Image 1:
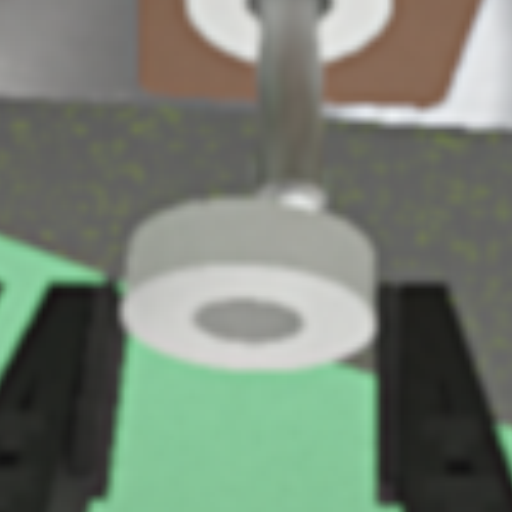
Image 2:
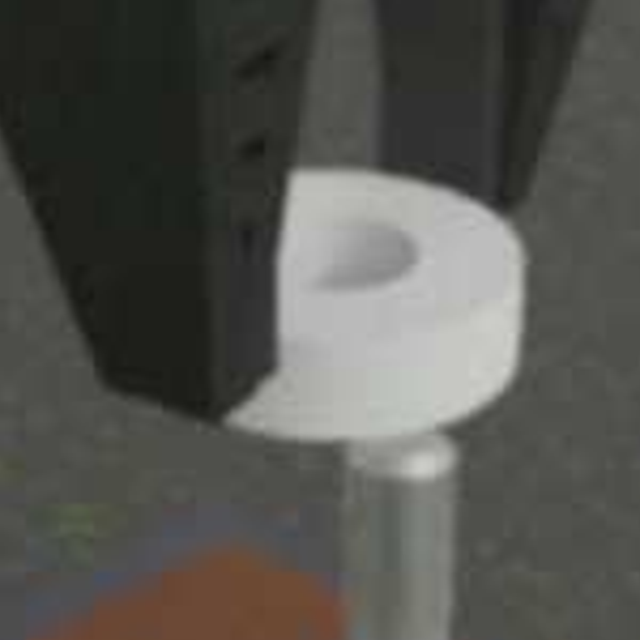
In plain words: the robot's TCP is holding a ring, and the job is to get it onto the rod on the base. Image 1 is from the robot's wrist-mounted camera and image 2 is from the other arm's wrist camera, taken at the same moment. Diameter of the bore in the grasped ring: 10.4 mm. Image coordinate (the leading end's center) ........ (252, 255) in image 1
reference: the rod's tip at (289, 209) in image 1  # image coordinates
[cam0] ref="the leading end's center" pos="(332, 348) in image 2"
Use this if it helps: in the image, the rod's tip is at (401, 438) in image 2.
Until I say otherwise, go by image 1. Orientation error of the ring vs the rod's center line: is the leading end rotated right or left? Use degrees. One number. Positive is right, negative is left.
+2
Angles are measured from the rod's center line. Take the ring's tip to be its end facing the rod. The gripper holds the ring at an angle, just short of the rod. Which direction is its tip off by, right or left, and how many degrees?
Right, 2 degrees
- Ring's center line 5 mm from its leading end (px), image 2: (333, 274)
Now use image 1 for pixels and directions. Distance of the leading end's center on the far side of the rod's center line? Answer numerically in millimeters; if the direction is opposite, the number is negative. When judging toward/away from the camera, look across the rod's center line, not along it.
-3.0
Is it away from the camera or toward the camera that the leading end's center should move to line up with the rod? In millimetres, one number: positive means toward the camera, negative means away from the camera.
-3.0
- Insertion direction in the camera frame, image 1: [-0.01, -0.79, 0.61]
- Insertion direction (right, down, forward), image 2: [-0.03, 0.86, 0.52]
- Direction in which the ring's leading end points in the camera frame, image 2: [-0.04, 0.83, 0.56]
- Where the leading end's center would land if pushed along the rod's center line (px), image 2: (330, 444)
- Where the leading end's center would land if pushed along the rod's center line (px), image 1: (254, 193)
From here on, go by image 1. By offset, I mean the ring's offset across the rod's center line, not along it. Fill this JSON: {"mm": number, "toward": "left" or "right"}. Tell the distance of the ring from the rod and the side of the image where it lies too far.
{"mm": 3.4, "toward": "left"}
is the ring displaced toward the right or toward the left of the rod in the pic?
toward the left
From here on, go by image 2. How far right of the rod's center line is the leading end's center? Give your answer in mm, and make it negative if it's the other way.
-4.4
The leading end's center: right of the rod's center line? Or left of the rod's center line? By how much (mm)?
Left, 4.4 mm
